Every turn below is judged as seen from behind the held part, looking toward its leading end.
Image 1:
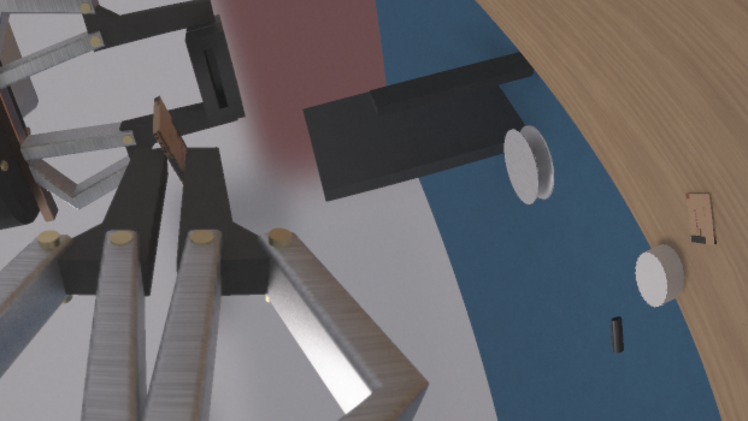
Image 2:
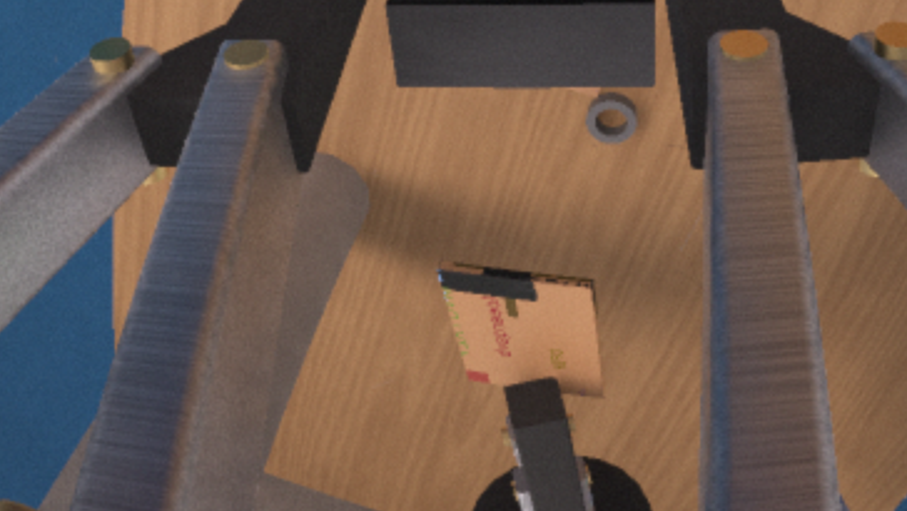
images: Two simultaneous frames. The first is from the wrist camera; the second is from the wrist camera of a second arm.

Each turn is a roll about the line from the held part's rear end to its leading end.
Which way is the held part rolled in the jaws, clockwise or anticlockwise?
anticlockwise

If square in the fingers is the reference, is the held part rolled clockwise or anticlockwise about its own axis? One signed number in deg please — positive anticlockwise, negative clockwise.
+24
